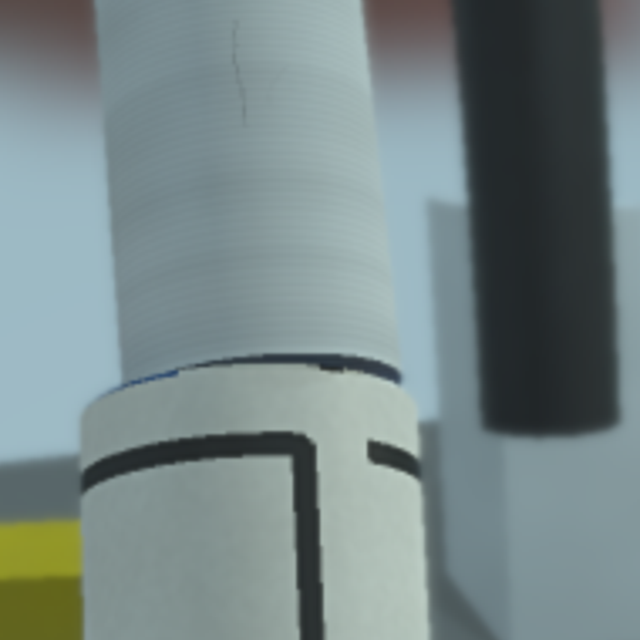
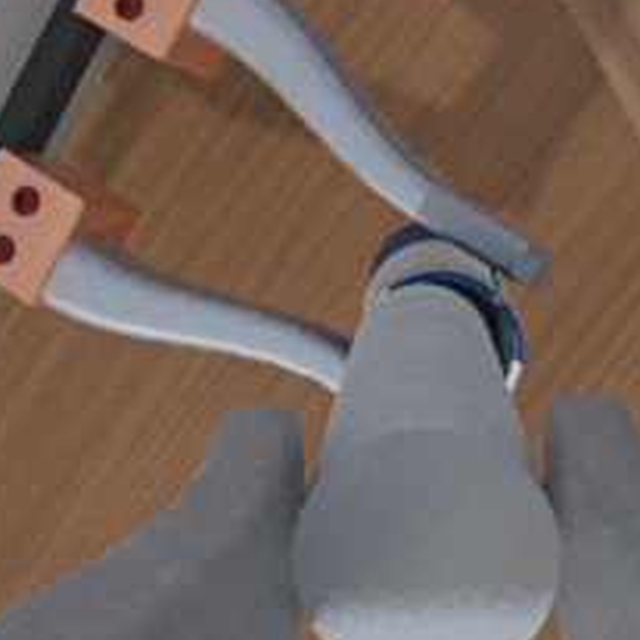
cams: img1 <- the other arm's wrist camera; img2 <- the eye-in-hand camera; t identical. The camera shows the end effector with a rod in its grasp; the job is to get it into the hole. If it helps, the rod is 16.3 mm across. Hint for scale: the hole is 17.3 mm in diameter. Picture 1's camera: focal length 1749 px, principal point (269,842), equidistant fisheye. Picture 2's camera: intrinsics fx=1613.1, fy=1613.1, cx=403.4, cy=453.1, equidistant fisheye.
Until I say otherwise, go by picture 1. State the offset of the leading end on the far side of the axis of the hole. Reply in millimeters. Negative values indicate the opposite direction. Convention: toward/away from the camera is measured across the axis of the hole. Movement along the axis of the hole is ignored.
-2

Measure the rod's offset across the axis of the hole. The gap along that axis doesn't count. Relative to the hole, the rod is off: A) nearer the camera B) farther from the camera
A

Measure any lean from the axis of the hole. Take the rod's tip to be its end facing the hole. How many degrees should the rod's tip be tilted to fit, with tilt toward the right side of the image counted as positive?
-3°

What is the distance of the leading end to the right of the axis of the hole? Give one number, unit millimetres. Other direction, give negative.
1

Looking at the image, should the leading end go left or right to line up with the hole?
left

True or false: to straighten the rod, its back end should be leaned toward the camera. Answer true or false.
false

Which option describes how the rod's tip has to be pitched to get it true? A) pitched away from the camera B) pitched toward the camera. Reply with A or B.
B
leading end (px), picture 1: (262,391)
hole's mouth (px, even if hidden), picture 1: (247,410)
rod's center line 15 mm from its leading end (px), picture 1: (241,153)
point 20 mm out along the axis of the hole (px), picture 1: (235,104)
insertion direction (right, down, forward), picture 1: [0.04, 1.00, -0.02]
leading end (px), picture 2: (422,353)
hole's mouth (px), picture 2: (439,353)
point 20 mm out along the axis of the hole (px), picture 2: (442,388)
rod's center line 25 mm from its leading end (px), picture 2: (423,385)
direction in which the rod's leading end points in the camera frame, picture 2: [0.01, -0.19, 0.98]
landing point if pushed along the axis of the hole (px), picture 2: (422,352)
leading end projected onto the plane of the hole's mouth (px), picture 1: (263,401)
